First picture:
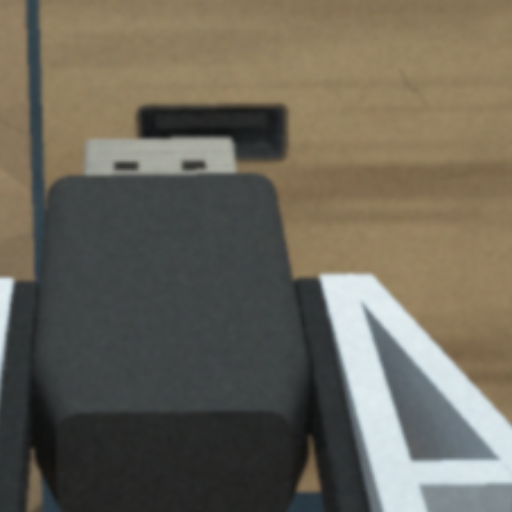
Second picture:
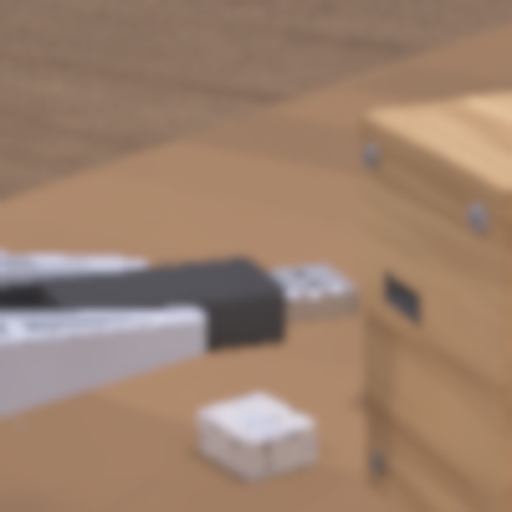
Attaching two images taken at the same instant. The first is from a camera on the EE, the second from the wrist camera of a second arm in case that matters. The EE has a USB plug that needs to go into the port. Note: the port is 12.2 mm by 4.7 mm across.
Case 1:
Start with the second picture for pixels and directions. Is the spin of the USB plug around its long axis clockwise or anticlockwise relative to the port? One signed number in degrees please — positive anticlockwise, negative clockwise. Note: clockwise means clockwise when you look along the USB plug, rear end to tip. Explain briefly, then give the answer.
Across its tip, its midline runs from (341, 304) to (341, 275)
Matched to the port, that would run from (341, 304) to (341, 275)
So it's rolled about 0°
=> 0

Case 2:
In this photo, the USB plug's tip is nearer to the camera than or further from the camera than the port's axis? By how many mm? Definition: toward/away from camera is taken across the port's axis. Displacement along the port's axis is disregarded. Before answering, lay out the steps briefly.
The second picture: tip at (341, 290), port at (402, 298)
The first picture: tip at (158, 163), port at (212, 133)
Let g be the gap along the axis, d the offset away from the second picture's camera, and s the offset downward in the second picture
s ≈ -2.7 mm
In the second picture it looks 8.7 mm out along the axis: 0.92 g + 0.4 d = 8.7
In the first picture it looks -4.6 mm across the axis (right is positive): -0.96 d + 0.28 s = -4.6
Solving: g = 7.7 mm, d = 4.0 mm
=> Further, 4.0 mm

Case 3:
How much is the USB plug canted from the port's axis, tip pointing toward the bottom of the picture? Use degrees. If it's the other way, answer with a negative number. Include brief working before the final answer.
Tip at (341, 290)
20 mm back along its center line: (216, 304)
If it were straight, that would be at (216, 310)
The difference has a component of 5.7 px toward the top of the picture
At about 6.85 px/mm, that's 5.7 / 6.85 = 0.8 mm
Its rear end leans asin(0.8 / 20) = 2° that way, so its tip points toward the bottom of the picture
=> 2

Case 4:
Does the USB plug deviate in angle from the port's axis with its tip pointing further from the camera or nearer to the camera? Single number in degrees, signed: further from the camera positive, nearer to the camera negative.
1

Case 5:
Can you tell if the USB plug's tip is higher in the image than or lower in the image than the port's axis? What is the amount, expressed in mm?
Higher, 2.7 mm

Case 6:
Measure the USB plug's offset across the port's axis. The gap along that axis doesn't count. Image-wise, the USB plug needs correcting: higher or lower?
Lower
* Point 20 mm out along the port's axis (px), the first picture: (224, 246)
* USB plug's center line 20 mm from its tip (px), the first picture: (164, 275)
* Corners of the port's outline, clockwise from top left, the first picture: (140, 109), (283, 107), (283, 157), (141, 159)
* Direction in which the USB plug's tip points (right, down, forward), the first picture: [0.01, -0.24, 0.97]
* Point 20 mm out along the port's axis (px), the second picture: (277, 319)
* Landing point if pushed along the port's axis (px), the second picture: (389, 282)
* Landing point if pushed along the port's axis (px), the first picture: (157, 122)
